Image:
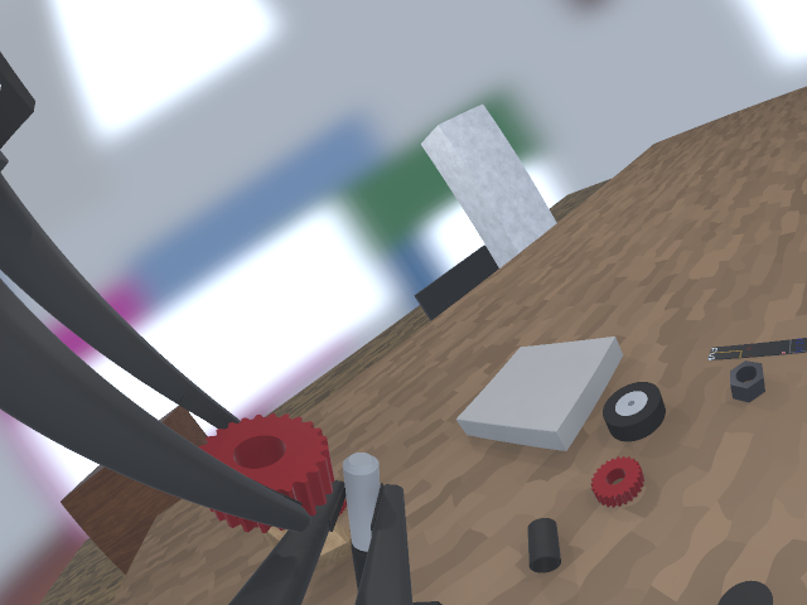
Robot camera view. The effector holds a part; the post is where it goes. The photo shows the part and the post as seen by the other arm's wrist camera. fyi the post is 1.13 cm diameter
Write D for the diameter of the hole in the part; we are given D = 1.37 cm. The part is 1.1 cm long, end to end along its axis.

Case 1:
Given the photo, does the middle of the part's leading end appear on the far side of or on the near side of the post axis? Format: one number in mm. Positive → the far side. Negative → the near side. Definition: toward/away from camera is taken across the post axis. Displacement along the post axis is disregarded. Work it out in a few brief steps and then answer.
Leading end at (269, 483), post at (360, 459)
Gap along the axis ≈ 6.5 mm
Pushed straight on, it lands at (273, 501)
Its miss has a component of 32.1 px to the near side
Scale that way ≈ 2.15 px/mm
Offset = 32.1 / 2.15 = 14.9 mm
Answer: -14.9
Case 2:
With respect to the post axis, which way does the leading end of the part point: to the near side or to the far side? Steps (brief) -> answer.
Leading end at (269, 483)
10 mm back along its center line: (260, 454)
If it were straight, that would be at (262, 453)
The difference has a component of 0.9 px to the near side
At about 2.29 px/mm, that's 0.9 / 2.29 = 0.4 mm
Its tail end leans asin(0.4 / 10) = 2° that way, so its leading end points to the far side
Answer: far side
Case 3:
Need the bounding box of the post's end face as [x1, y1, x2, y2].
[348, 452, 372, 466]
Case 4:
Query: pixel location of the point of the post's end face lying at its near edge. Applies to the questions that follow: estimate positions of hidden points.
(362, 466)
